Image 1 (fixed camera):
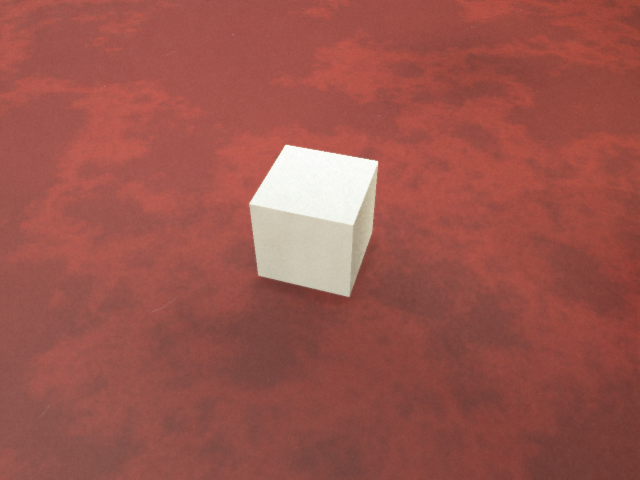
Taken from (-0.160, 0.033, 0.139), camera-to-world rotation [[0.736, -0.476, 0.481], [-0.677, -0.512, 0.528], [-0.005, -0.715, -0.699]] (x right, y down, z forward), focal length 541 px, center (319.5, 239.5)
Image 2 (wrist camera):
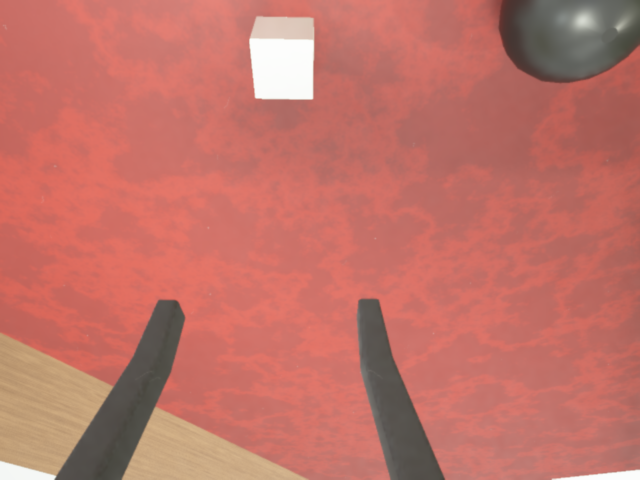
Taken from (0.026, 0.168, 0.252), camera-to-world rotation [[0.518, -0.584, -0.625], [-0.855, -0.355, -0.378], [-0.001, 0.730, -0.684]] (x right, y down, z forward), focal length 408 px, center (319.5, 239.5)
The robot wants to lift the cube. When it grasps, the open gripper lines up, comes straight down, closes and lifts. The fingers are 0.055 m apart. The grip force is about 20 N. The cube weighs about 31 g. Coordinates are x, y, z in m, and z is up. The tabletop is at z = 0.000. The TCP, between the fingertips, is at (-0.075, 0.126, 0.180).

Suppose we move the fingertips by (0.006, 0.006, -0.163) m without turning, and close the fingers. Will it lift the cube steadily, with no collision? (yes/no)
yes
